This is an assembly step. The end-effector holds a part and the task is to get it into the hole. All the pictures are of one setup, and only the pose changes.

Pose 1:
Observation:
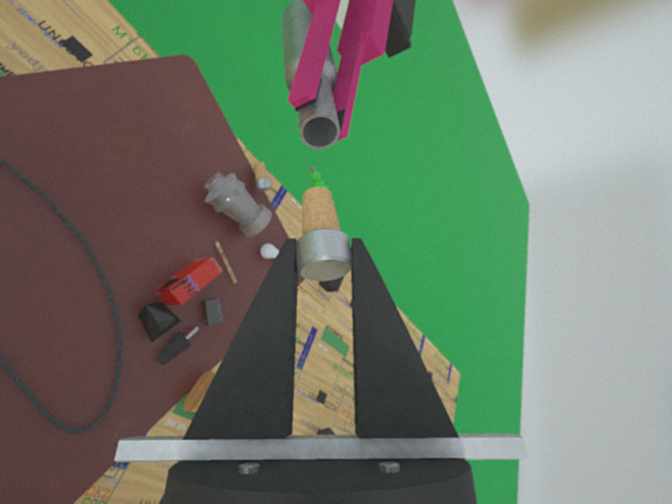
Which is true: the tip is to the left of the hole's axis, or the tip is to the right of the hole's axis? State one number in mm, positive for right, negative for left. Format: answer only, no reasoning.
-5.1
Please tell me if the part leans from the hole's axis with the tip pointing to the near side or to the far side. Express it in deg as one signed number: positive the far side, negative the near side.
-7
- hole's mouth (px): (320, 132)
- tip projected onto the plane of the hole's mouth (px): (311, 152)
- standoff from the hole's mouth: 28.2 mm

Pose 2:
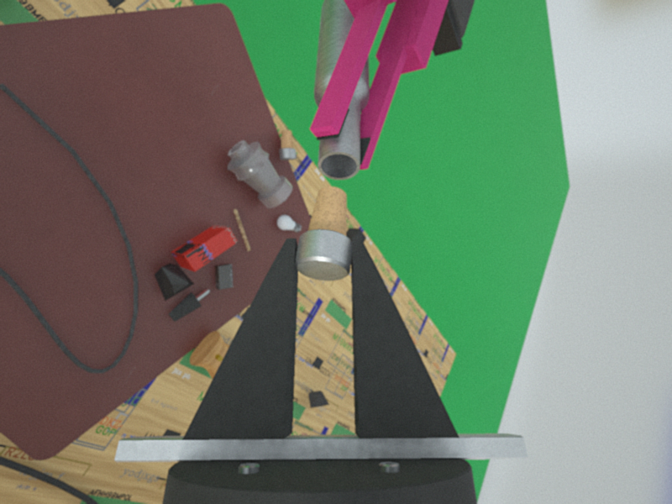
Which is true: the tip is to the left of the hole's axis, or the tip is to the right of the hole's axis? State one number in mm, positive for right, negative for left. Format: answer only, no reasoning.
-2.4
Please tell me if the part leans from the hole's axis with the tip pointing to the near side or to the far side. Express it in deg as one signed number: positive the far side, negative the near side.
0
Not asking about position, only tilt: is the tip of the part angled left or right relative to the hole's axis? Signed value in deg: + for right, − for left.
4
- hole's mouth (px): (338, 166)
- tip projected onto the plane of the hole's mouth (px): (333, 171)
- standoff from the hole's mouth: 12.8 mm

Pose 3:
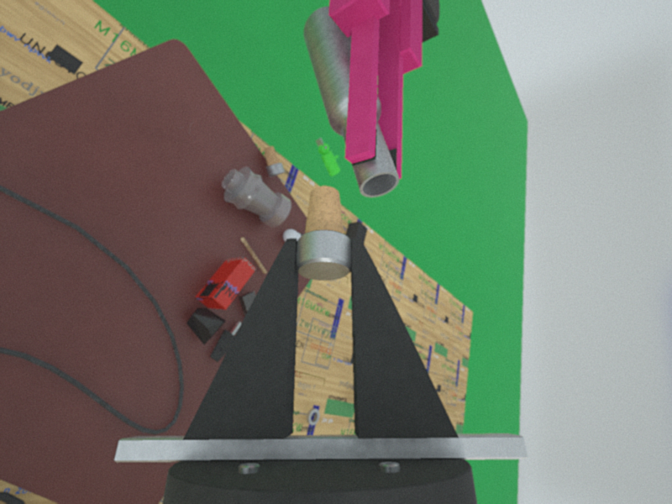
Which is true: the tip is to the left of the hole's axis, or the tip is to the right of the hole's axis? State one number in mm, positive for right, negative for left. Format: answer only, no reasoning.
-23.8
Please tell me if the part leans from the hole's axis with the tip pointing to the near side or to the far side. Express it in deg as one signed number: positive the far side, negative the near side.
4
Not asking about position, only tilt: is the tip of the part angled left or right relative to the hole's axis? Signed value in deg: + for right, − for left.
12
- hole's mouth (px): (379, 185)
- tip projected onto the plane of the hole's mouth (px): (323, 189)
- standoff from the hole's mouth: 3.1 mm

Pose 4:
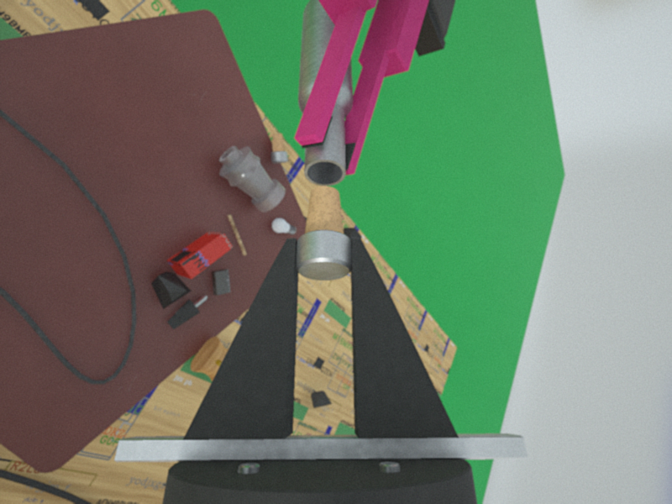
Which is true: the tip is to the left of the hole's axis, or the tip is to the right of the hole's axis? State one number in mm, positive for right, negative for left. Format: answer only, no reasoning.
0.0
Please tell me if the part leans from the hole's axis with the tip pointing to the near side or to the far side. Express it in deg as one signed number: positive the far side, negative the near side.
0
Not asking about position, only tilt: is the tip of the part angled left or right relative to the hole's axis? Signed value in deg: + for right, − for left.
0
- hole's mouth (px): (324, 173)
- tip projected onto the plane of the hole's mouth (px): (324, 173)
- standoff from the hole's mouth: 11.2 mm

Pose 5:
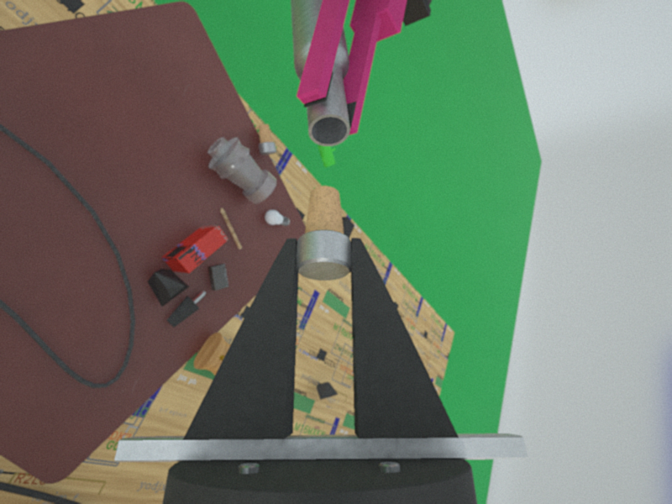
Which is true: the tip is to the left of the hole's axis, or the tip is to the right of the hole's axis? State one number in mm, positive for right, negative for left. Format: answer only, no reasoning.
-4.7
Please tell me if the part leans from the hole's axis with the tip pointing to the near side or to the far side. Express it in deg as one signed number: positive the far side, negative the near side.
0
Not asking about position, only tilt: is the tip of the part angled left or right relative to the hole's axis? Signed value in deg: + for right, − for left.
5
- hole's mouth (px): (329, 131)
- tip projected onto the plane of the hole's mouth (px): (320, 146)
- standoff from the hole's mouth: 26.9 mm

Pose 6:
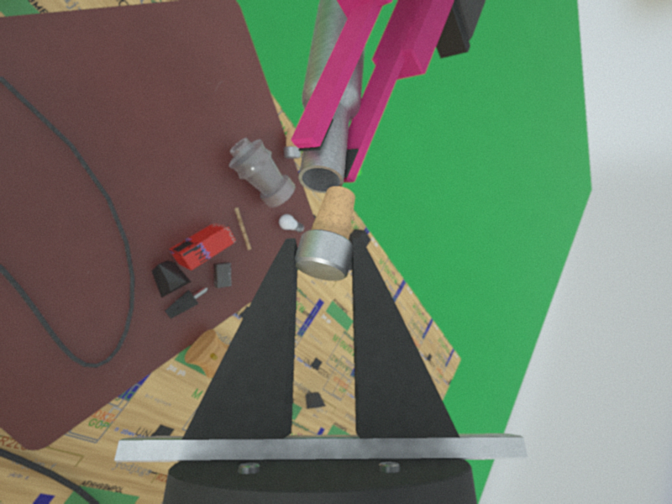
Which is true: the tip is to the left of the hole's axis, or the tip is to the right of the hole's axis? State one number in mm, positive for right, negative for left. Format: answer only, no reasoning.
8.7
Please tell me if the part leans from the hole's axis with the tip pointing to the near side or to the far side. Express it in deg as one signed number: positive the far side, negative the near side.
-2
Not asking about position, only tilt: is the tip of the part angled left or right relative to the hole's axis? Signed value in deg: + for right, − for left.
8
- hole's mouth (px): (321, 180)
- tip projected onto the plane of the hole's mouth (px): (341, 191)
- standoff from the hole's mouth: 1.8 mm
